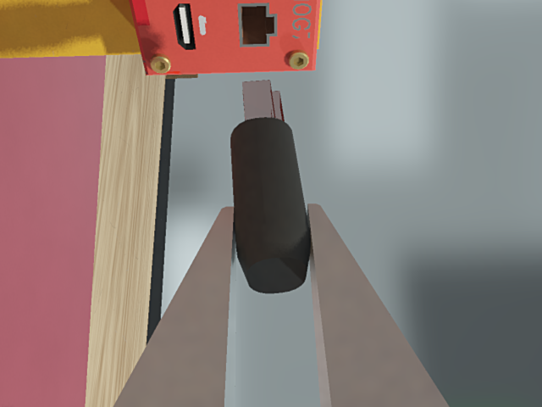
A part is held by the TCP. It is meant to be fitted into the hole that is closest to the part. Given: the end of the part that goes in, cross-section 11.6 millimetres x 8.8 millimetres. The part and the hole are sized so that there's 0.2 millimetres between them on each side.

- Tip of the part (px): x=257, y=100
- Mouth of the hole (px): x=254, y=25
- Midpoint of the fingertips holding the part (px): x=271, y=214
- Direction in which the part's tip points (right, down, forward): [-0.09, -0.75, 0.65]
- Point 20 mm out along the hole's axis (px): x=255, y=69
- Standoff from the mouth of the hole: 32 mm
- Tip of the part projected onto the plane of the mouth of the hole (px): x=254, y=25
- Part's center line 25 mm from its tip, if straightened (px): x=260, y=176
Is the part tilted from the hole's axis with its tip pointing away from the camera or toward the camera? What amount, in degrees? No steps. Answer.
1° away
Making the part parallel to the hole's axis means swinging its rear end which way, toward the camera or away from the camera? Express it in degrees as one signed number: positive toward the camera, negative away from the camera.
-1
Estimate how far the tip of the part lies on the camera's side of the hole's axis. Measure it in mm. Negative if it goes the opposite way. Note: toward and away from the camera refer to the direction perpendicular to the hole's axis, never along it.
0
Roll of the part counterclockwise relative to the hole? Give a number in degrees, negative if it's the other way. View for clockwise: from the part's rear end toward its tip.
+1
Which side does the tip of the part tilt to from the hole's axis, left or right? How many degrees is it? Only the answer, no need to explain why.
3° left
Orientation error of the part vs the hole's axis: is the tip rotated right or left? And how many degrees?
3° left
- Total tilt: 3°
